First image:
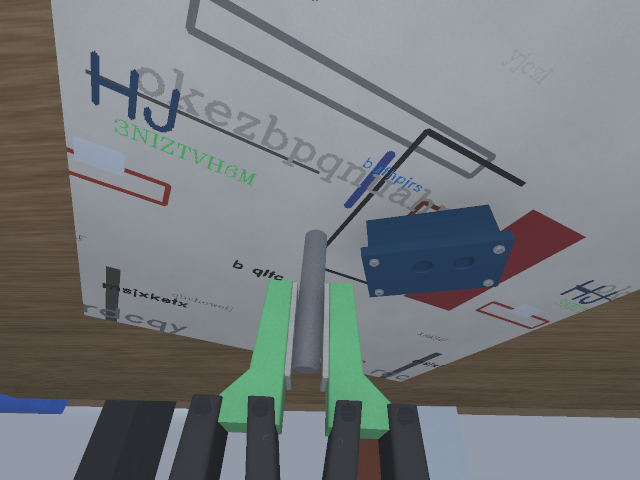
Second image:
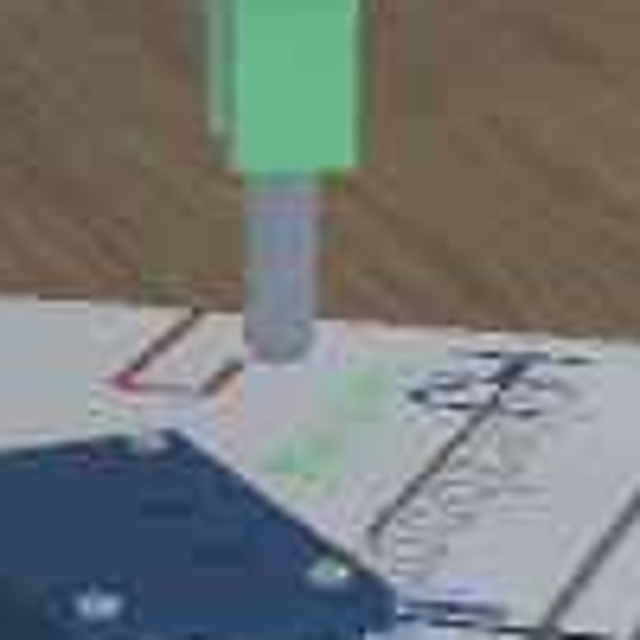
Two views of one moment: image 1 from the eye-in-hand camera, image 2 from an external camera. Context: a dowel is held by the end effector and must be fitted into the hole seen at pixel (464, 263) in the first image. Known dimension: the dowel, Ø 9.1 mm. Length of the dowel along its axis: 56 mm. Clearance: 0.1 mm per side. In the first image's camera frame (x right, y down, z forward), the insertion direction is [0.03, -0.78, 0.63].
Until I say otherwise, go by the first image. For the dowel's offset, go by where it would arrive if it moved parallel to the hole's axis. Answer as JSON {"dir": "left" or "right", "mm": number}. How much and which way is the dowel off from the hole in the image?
{"dir": "left", "mm": 61.1}

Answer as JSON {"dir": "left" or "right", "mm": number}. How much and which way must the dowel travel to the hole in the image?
{"dir": "right", "mm": 61.1}

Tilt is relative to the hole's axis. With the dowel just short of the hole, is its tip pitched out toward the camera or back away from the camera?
Back away from the camera

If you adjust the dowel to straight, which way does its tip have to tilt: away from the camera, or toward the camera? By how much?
Toward the camera, 2 degrees

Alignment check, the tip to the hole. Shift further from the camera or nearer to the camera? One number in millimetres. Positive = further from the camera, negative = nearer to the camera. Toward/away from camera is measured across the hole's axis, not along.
38.2

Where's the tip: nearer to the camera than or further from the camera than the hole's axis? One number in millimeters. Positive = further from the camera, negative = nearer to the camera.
-38.2
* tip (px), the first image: (316, 234)
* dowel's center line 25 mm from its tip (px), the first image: (312, 284)
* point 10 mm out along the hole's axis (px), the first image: (469, 281)
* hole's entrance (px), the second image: (210, 553)
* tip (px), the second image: (279, 356)
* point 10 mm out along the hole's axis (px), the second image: (209, 470)
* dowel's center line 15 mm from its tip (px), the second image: (281, 243)
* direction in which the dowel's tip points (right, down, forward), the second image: [0.03, 0.95, 0.30]
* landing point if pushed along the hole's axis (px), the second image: (279, 373)
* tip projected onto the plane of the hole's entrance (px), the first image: (316, 230)
